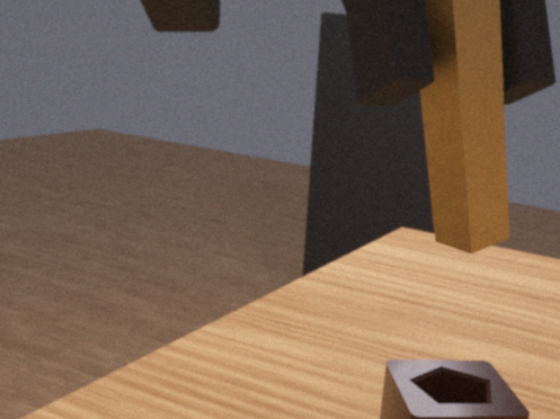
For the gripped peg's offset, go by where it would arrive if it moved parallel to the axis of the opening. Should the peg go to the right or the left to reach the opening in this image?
The right
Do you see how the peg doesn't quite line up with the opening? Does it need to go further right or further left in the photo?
It needs to go further right.
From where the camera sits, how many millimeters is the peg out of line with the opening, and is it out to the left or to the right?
1 mm, to the left
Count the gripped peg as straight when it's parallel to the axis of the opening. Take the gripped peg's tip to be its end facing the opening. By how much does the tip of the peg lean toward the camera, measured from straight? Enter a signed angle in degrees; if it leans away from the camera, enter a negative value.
-16°
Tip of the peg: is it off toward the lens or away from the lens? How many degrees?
Away from the lens, 16°
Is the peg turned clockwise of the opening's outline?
No.
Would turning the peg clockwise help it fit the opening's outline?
Yes.
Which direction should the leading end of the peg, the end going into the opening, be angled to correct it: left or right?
left
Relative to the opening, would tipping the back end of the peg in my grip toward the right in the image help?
Yes
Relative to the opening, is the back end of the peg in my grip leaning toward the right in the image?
No
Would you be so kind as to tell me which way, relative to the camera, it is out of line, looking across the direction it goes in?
Away from the camera
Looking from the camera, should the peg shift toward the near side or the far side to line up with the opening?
Near side
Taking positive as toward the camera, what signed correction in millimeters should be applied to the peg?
+4 mm
